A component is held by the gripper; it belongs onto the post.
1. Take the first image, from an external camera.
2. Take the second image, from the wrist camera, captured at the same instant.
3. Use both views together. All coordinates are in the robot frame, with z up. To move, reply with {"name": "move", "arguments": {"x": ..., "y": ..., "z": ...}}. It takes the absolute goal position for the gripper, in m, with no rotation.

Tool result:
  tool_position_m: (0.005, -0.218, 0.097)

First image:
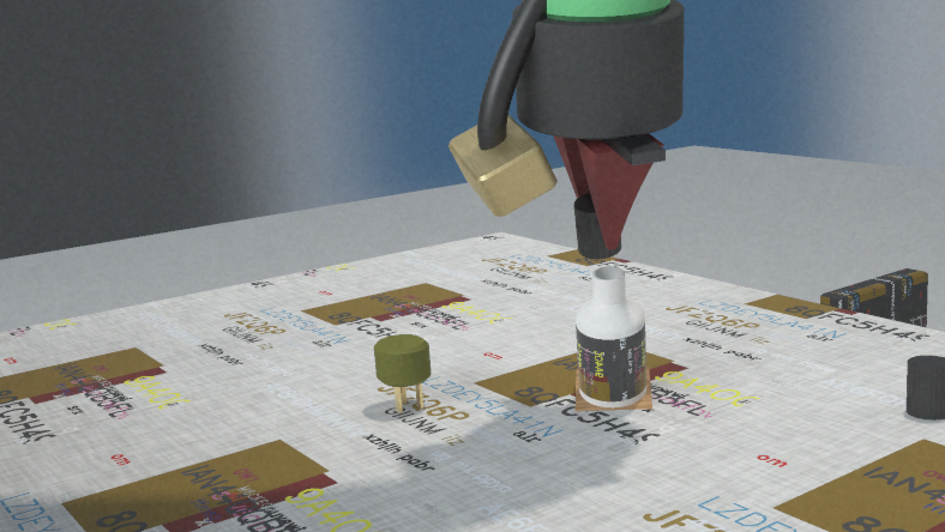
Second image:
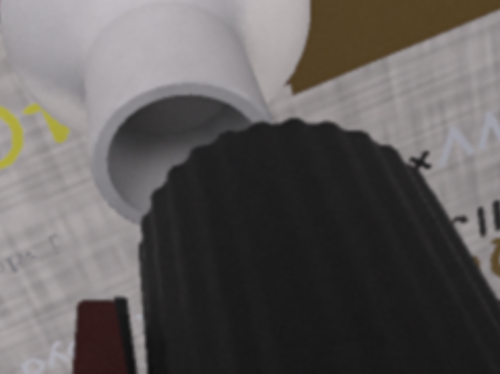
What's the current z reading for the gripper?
0.097 m
